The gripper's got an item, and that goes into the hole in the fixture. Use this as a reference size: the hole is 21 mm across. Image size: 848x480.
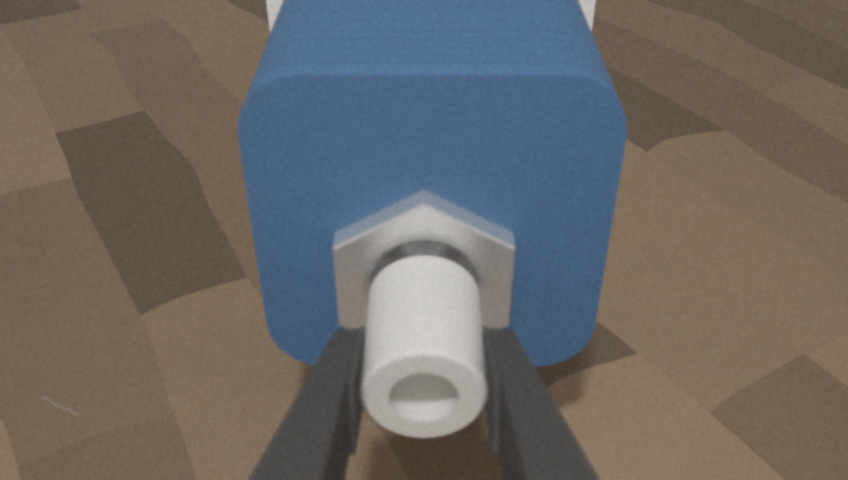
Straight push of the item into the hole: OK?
Yes. It's lined up and straight, so slide it straight in.
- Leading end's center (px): (424, 299)
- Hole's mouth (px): (424, 289)
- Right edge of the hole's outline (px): (479, 289)
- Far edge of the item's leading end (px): (424, 340)
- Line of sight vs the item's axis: 40°
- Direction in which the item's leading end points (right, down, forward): [0.00, -0.59, 0.81]
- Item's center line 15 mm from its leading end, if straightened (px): (424, 356)
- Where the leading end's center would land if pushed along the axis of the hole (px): (424, 288)
